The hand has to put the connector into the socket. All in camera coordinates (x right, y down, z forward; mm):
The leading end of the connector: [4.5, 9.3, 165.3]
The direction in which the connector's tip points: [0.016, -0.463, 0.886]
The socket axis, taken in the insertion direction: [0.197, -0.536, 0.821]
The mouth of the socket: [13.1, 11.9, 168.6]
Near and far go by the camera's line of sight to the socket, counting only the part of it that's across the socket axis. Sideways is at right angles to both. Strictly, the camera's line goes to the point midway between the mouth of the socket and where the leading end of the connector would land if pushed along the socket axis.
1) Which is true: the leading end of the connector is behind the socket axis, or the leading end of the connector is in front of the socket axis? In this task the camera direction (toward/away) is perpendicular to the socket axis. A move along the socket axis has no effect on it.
In front
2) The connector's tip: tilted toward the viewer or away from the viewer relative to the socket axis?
Away
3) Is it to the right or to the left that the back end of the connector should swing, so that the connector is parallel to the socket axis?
Left
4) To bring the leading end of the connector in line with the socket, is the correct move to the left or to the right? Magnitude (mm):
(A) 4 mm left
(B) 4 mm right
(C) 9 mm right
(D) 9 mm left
C
